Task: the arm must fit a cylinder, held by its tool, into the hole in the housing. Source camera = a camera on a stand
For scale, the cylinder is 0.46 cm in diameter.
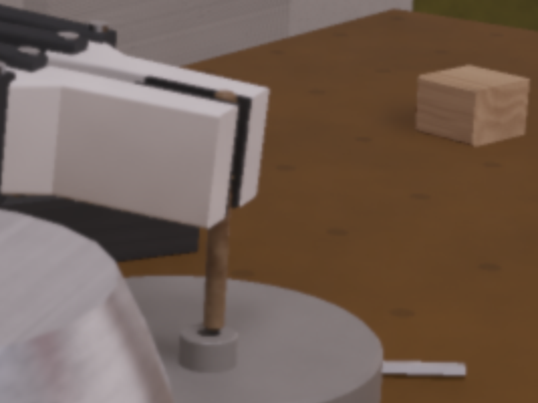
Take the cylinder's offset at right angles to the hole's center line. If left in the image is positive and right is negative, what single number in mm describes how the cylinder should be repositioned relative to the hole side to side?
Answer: +1.0 mm
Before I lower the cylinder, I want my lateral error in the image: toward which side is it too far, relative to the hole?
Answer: The right.
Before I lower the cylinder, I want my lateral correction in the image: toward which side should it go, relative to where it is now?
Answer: The left.
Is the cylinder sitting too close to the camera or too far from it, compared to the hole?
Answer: Too far
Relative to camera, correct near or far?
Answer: Near
